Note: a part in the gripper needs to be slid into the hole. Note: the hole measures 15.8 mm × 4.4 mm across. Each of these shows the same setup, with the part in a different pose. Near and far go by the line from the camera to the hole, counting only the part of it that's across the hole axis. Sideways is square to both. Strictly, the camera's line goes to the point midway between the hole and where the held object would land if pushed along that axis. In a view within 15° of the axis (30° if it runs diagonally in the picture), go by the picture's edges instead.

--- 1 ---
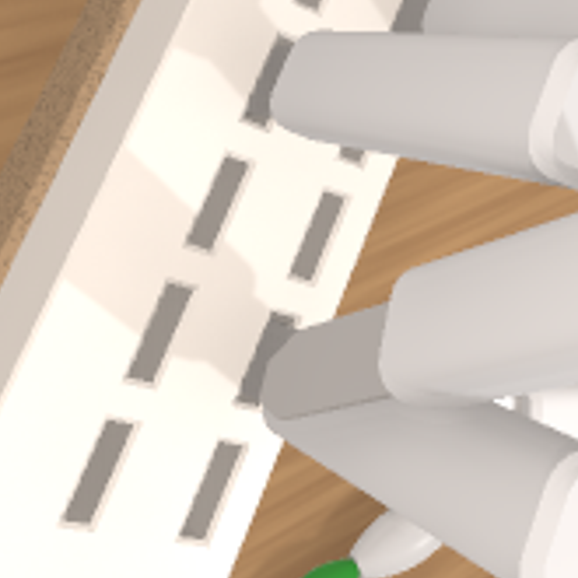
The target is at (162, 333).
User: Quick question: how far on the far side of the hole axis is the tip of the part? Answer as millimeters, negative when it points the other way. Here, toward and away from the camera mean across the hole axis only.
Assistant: 6.0
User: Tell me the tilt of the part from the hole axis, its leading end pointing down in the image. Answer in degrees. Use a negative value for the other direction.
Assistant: 19

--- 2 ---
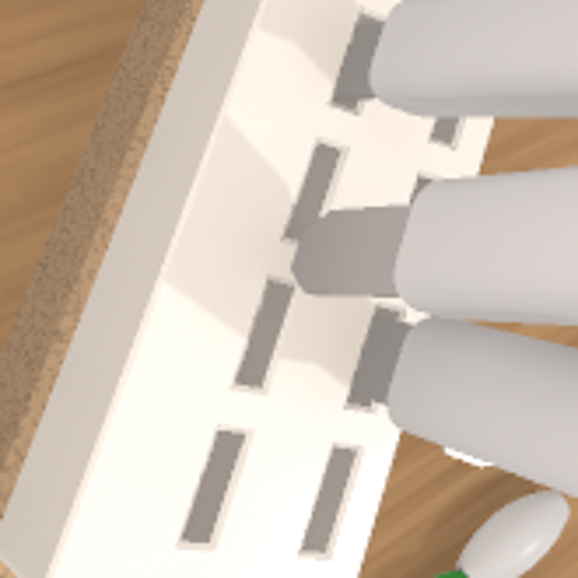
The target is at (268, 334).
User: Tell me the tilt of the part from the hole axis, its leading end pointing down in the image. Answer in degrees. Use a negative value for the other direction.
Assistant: 5

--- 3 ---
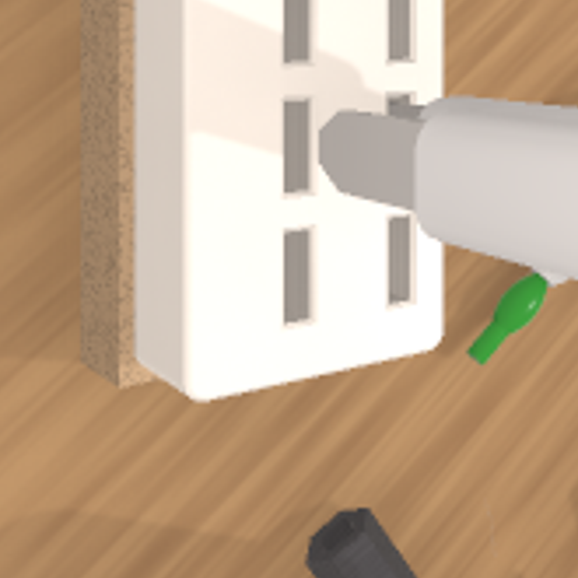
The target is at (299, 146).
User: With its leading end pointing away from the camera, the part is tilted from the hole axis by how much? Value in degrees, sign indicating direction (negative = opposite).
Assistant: 0
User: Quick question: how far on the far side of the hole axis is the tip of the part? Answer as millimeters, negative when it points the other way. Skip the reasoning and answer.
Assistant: -3.5
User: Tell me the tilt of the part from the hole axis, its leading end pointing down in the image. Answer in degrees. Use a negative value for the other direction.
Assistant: 0

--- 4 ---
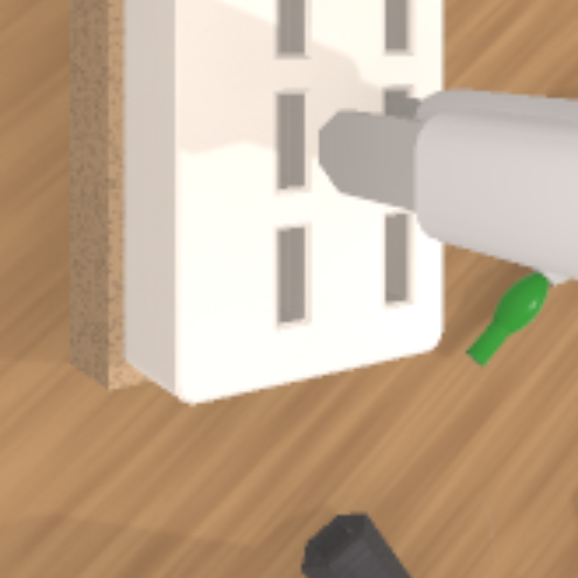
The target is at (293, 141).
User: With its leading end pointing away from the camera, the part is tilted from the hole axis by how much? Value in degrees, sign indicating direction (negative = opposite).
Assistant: 0
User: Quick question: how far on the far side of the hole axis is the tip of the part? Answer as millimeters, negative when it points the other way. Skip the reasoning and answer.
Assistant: 0.0
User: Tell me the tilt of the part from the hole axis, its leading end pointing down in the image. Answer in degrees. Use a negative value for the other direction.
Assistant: 0

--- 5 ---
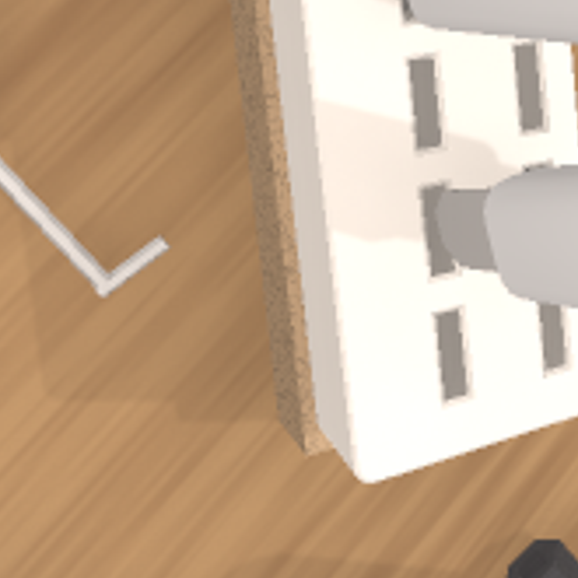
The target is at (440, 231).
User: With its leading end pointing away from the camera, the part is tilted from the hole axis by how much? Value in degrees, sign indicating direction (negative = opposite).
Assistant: 6
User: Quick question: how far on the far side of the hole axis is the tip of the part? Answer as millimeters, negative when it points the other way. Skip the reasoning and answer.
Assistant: -1.9
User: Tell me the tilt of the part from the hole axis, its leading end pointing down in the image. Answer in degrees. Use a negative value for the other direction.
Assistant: 7

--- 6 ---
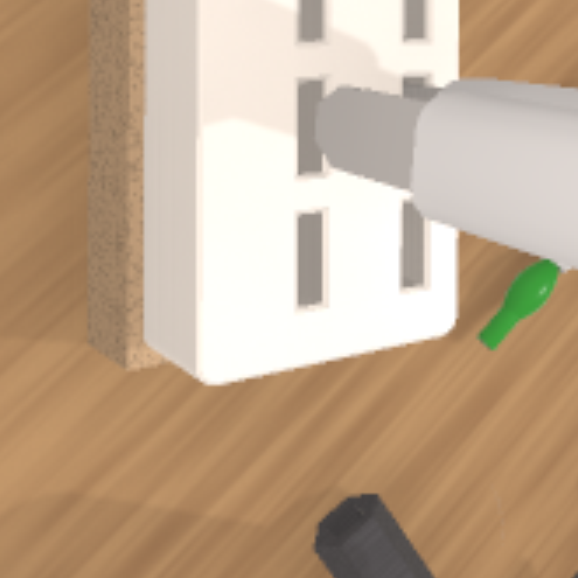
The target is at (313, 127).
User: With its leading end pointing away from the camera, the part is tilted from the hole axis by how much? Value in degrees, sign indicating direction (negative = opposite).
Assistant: -1
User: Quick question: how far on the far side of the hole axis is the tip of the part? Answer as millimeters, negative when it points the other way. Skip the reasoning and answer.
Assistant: -4.3
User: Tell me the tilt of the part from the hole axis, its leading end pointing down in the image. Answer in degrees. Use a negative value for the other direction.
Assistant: -1

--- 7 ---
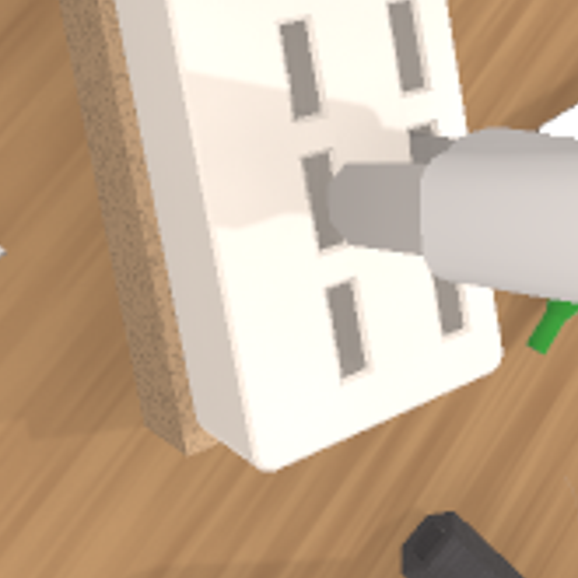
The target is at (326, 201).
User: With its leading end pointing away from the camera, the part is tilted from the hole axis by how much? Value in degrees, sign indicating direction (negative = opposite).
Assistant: 2
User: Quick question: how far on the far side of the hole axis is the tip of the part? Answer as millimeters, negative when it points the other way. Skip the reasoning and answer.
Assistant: -2.0
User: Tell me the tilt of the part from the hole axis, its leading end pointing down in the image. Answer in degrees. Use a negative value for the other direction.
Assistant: 4
